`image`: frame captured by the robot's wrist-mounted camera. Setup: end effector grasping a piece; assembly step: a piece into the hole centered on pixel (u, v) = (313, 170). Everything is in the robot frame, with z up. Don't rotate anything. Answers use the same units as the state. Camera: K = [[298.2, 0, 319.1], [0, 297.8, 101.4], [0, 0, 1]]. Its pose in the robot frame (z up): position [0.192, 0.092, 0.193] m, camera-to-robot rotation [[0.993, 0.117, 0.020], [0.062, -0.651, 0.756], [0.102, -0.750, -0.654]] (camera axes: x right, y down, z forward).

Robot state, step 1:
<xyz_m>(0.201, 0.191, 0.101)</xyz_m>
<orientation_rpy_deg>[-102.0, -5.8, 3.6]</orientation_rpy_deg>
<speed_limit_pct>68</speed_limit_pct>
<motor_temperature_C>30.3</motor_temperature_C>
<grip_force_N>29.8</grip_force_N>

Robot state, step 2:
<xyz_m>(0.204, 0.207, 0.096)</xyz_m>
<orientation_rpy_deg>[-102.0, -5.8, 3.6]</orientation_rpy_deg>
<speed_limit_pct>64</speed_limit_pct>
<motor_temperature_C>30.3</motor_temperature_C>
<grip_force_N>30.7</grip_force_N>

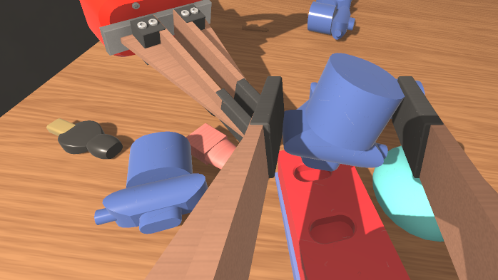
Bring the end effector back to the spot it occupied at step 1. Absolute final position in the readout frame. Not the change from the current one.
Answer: (0.201, 0.191, 0.101)
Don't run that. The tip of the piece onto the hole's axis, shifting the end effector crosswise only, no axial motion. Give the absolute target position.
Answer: (0.201, 0.226, 0.094)
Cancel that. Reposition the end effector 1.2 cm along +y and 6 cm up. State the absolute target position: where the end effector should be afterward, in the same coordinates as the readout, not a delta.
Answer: (0.204, 0.219, 0.156)
